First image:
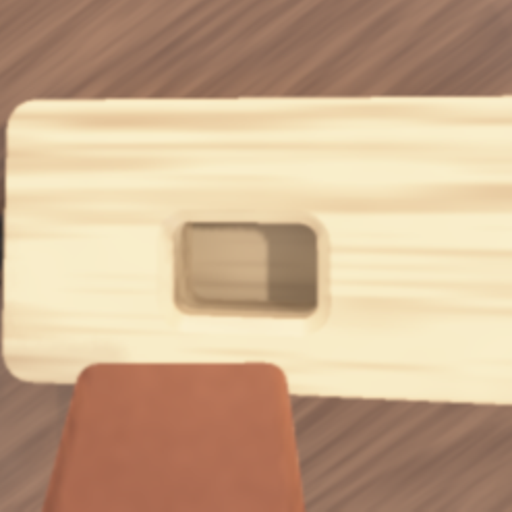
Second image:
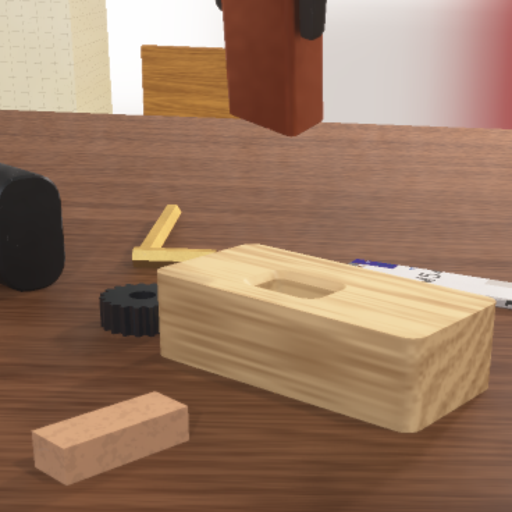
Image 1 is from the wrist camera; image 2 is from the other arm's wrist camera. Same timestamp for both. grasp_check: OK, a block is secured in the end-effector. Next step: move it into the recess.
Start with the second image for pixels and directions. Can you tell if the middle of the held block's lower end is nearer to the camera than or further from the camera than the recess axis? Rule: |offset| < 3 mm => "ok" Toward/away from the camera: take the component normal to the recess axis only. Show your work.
Tip at (276, 116), recess at (294, 283)
Gap along the axis ≈ 44.9 mm
Pushed straight in, it lands at (275, 291)
Its miss has a component of 7.7 px nearer to the camera
Scale that way ≈ 1.1 px/mm
Offset = 7.7 / 1.1 = 7.0 mm
Final answer: Nearer
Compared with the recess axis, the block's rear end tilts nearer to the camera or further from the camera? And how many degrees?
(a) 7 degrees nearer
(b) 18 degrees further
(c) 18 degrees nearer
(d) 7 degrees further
c
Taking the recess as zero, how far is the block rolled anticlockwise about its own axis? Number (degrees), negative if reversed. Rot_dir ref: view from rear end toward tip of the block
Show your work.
Across its tip, its midline runs from (243, 104) to (310, 129)
Matched to the recess, that would run from (243, 104) to (310, 128)
So it's rolled about 1° clockwise
Final answer: -1
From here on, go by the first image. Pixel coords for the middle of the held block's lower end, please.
(182, 422)
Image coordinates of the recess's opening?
(242, 271)
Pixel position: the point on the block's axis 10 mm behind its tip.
(178, 484)
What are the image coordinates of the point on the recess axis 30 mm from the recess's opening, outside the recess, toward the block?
(204, 308)
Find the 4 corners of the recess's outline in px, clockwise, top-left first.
(169, 222), (316, 224), (317, 322), (169, 317)
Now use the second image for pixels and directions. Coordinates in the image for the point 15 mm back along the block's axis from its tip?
(273, 57)
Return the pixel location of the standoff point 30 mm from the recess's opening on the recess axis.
(295, 172)
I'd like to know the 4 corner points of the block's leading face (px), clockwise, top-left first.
(225, 113), (261, 95), (327, 119), (292, 139)
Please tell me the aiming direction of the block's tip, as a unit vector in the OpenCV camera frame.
[-0.03, 0.75, 0.66]
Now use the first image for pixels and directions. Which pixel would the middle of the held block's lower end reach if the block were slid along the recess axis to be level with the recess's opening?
(246, 331)
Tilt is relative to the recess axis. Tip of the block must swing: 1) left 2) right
2
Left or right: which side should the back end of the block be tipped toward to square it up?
Left
